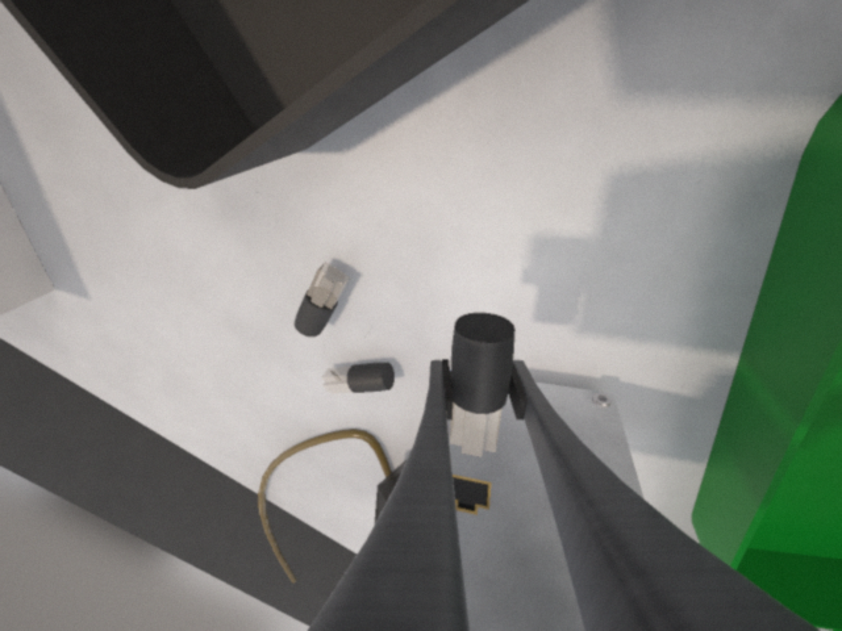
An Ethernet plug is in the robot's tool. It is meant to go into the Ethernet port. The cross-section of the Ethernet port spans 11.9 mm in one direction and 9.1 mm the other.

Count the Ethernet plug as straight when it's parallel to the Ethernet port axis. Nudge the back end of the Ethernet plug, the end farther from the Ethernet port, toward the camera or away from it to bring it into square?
Toward the camera
